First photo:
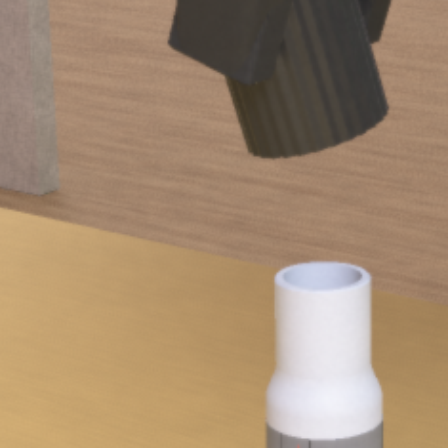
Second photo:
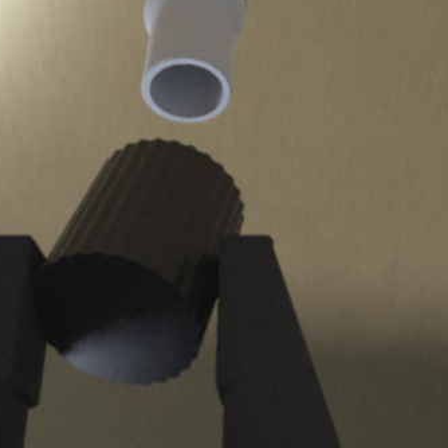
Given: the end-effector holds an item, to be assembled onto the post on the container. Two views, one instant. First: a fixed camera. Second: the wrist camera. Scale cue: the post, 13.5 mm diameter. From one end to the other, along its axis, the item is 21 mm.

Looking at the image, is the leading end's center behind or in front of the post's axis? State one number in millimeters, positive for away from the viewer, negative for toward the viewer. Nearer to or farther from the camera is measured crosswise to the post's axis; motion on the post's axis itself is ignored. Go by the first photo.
0

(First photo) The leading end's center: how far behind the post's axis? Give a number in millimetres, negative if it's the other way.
0

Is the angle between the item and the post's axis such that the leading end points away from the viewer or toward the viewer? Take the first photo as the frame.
Away

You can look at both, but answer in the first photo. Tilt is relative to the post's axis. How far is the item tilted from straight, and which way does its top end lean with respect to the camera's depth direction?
4 degrees, top end toward the camera

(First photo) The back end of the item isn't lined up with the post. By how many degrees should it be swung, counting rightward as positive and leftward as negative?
+15°

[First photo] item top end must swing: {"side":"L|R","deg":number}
{"side":"R","deg":15}
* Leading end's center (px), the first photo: [317, 128]
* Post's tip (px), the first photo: [322, 276]
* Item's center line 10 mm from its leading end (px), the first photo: [297, 59]
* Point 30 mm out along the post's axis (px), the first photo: [319, 63]
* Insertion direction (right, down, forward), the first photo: [0.01, 0.94, 0.35]
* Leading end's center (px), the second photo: [170, 201]
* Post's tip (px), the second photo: [186, 91]
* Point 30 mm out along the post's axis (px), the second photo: [168, 257]
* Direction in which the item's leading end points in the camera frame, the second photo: [0.20, -0.47, 0.86]
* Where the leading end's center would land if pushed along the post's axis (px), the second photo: [182, 91]
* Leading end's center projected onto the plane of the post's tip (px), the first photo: [319, 277]
